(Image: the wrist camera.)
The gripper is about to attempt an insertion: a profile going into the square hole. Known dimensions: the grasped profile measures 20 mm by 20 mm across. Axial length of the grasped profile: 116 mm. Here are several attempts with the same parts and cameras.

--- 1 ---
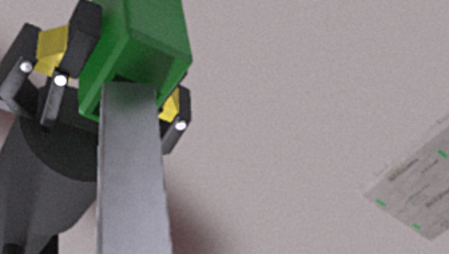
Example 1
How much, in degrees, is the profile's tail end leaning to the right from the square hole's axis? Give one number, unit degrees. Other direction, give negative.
-1
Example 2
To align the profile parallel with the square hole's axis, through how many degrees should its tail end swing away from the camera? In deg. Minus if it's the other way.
10
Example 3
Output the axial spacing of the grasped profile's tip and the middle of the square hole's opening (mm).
4.1

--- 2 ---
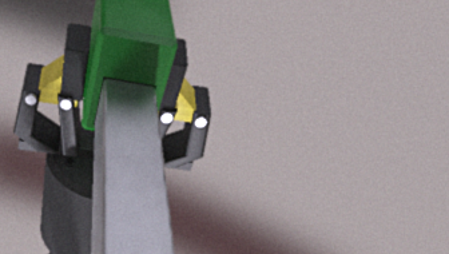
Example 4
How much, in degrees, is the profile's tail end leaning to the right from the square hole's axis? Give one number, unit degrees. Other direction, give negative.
0
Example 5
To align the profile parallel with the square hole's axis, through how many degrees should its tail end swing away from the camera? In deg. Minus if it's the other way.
0
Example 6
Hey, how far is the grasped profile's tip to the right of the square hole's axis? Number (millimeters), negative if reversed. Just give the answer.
0.0
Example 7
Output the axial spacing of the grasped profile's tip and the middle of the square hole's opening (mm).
1.1

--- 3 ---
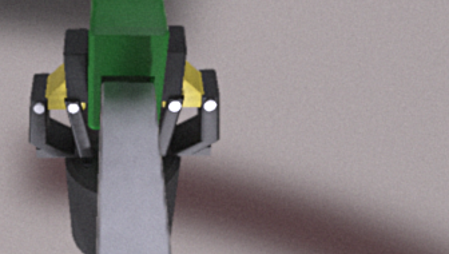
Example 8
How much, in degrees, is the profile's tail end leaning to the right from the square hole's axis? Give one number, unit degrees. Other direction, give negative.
0
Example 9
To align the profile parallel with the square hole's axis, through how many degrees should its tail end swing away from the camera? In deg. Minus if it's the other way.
0
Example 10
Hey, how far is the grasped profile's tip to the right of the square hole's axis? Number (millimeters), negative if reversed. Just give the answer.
0.0
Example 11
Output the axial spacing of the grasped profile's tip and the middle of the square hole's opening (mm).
4.9

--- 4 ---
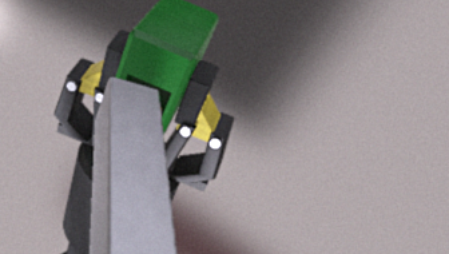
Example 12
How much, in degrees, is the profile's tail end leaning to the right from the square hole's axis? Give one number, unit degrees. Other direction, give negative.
17
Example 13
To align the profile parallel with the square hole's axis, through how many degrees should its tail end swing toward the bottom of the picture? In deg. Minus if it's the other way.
-6
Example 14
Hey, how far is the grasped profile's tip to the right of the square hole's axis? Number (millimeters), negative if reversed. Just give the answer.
0.4
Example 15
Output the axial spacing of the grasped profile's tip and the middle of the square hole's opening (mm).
27.0

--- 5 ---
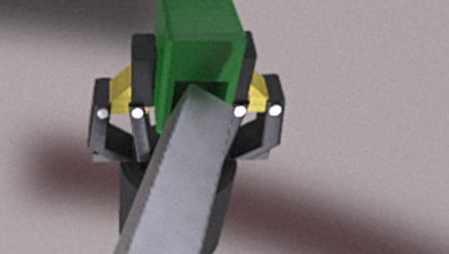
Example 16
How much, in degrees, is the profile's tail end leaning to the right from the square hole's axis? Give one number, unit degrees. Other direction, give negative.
-14
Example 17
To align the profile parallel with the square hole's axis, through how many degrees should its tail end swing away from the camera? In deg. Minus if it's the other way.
6
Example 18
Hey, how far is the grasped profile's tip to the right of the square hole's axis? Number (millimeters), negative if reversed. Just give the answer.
0.0
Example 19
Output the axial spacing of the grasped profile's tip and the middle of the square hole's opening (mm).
7.9

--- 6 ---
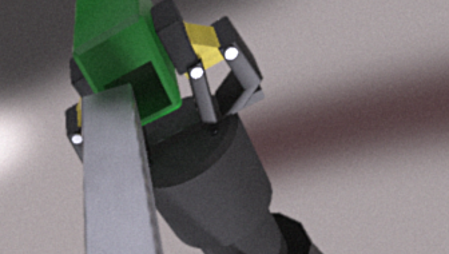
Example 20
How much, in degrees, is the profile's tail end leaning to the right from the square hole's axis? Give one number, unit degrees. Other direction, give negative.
2
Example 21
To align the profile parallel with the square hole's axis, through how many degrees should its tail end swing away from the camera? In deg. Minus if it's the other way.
1
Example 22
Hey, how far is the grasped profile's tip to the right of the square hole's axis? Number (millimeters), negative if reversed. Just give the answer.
-10.8
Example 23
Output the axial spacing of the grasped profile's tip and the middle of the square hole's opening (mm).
6.7
